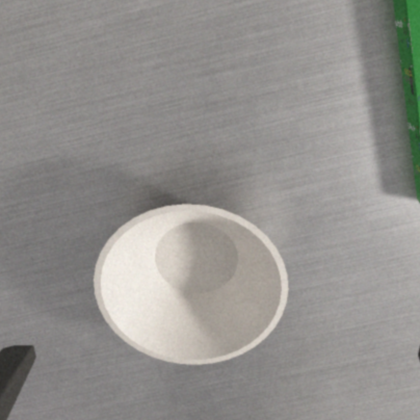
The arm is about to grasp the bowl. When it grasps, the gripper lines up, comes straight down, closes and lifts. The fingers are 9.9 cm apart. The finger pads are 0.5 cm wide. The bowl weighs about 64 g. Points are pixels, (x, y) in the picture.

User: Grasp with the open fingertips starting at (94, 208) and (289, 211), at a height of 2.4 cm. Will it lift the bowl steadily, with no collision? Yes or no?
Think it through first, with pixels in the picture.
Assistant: Way in: clear.
The fingers overlap it by 1.2 cm from their tips.
They only catch its edge, so the first finger pushes it aside.
Answer: No
